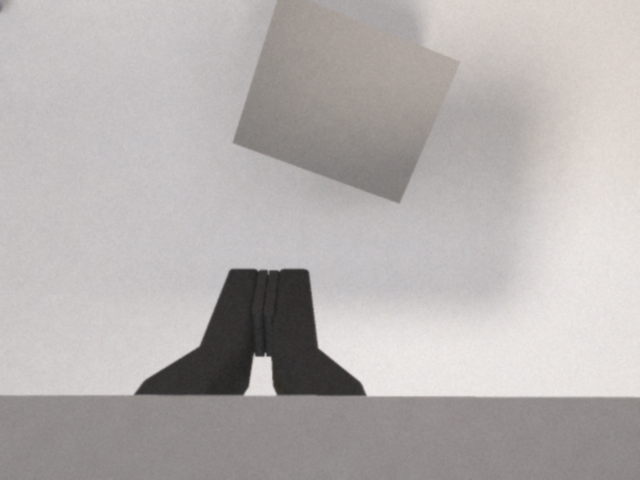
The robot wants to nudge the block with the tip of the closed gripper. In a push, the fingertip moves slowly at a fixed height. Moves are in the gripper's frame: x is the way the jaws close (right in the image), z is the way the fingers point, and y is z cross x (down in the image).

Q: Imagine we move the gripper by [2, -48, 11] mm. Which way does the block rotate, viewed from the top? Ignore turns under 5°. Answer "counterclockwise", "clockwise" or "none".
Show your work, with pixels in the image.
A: The push goes from [269, 290] to [275, 53].
In the image, it goes mostly up.
The center of mass is at [340, 97].
The push's line passes left of the center of mass.
Pushing up, left of the center of mass, turns it clockwise.
Answer: clockwise
